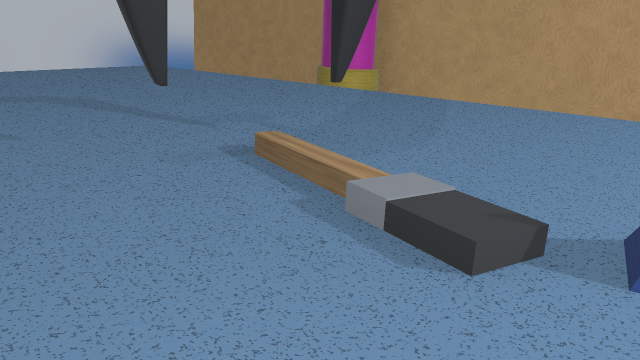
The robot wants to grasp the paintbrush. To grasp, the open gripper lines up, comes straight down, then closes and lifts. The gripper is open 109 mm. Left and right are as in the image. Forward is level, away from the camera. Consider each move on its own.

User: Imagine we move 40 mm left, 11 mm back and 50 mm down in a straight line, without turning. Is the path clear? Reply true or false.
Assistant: false

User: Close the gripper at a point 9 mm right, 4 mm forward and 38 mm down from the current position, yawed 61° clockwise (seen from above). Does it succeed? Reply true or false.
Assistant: false

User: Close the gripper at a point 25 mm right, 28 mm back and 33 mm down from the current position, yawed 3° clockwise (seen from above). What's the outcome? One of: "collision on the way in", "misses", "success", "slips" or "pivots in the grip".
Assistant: success

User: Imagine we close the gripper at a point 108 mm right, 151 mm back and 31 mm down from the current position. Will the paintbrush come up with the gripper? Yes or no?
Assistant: No

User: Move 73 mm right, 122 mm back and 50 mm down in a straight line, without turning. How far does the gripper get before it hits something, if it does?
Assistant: About 124 mm

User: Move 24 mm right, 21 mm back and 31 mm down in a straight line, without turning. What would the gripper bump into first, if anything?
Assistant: Nothing

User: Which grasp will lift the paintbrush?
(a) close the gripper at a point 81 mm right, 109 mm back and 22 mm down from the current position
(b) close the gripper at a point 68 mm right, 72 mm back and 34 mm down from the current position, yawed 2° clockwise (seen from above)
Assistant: (b)

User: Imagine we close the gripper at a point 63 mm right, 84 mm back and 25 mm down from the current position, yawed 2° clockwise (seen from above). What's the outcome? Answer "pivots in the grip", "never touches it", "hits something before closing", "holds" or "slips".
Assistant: never touches it

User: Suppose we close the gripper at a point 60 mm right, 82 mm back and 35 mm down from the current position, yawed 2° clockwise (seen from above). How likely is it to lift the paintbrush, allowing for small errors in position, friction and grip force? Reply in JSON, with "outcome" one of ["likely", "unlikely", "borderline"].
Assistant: {"outcome": "likely"}

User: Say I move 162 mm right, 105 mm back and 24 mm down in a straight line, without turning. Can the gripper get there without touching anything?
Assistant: Yes.

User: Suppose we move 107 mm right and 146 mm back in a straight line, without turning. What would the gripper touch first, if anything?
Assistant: Nothing
